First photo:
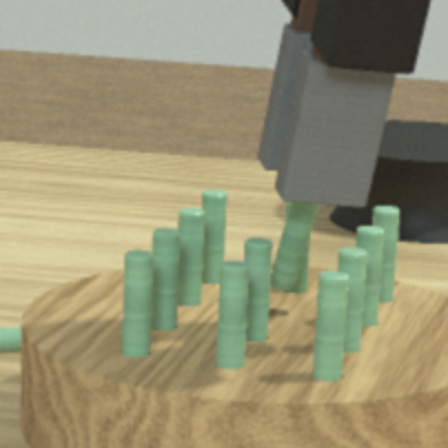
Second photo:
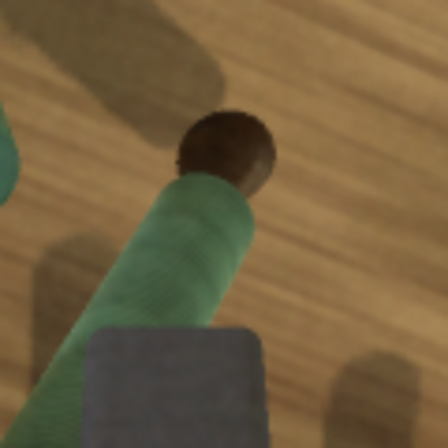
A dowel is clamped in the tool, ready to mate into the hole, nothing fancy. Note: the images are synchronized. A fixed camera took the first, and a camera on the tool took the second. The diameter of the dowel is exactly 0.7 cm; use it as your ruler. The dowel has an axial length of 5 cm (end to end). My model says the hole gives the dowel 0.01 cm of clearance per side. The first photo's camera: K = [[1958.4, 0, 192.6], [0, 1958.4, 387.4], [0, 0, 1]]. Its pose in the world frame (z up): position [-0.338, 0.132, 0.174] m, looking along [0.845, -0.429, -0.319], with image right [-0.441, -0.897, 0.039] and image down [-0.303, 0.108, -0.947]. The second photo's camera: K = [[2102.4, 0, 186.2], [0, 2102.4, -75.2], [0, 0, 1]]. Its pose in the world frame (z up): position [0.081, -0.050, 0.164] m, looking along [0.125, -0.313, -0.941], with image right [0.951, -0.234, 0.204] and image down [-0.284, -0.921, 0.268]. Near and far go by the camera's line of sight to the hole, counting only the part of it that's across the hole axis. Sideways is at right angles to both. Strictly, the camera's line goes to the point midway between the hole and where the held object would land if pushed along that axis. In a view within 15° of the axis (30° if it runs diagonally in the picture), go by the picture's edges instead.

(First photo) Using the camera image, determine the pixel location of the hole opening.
(275,312)
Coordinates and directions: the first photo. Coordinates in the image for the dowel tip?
(281,282)
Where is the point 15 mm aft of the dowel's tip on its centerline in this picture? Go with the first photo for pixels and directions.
(294,239)
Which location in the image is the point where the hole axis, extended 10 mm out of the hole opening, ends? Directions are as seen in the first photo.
(277,276)
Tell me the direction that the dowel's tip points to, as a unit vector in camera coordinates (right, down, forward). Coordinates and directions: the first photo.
[-0.18, 0.70, 0.69]
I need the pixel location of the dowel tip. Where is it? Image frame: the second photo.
(205,218)
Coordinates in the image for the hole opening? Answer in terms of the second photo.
(226,158)
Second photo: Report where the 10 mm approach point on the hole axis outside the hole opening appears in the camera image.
(259,214)
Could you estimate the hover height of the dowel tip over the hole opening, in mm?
9.2
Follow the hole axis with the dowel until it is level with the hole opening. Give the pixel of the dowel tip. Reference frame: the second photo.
(177,167)
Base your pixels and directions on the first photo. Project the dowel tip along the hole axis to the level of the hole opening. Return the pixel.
(279,316)
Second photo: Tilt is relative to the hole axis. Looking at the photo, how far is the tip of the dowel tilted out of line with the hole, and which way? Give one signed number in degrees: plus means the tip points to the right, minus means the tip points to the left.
25°
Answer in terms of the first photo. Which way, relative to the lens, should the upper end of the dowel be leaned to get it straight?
Away from the lens
